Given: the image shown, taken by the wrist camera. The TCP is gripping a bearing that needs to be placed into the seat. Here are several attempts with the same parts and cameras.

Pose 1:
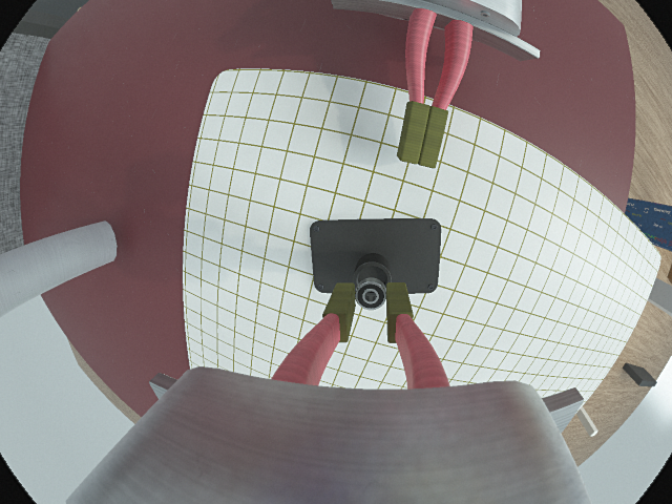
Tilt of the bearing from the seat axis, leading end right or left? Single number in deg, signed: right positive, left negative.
0.0
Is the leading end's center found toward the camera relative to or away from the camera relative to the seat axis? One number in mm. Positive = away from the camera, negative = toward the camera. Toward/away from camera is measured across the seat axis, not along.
0
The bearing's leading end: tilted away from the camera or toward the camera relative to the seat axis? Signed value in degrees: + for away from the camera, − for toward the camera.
0.0
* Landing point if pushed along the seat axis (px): [372, 280]

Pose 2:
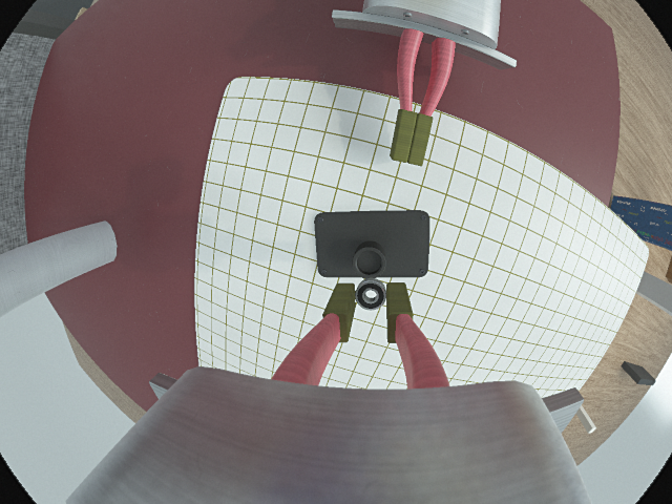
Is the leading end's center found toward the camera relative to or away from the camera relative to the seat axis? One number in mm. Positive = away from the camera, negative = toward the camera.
4
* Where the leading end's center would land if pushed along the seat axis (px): [373, 268]
